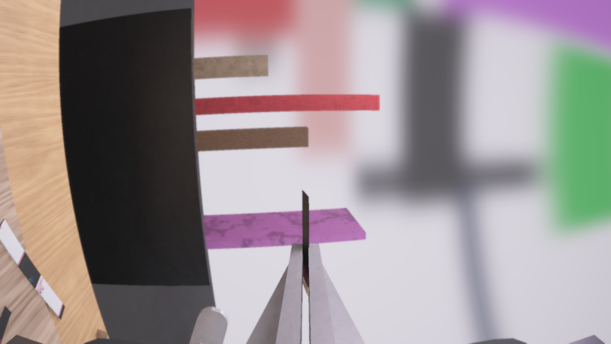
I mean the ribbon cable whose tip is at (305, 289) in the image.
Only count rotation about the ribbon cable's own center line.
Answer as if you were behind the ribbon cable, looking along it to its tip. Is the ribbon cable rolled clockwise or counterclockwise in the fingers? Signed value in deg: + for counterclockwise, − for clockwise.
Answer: 11
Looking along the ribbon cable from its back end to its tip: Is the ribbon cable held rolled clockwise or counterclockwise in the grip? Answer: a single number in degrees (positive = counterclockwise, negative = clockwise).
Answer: 11
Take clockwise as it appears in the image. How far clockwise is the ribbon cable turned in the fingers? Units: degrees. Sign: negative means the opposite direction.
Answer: -11
